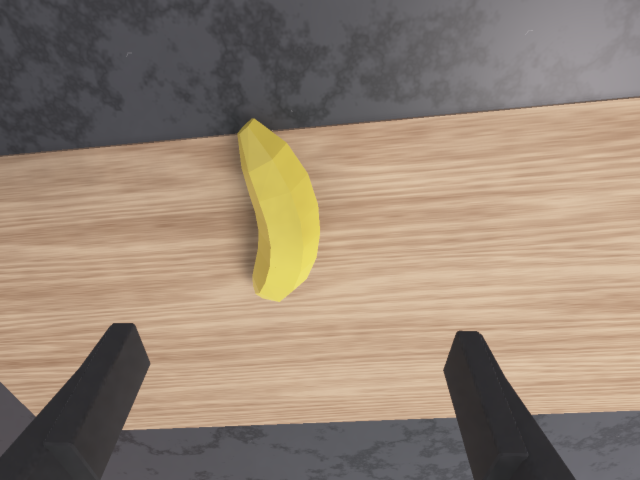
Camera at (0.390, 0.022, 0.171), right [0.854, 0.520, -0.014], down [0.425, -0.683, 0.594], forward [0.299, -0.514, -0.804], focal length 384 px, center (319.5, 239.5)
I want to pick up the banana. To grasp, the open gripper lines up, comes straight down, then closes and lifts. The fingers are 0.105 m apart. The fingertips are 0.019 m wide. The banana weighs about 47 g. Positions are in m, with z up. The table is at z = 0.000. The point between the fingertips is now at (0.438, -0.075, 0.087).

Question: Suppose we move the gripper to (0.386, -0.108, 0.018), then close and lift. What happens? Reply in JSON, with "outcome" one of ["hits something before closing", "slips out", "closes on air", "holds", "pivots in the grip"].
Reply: {"outcome": "hits something before closing"}
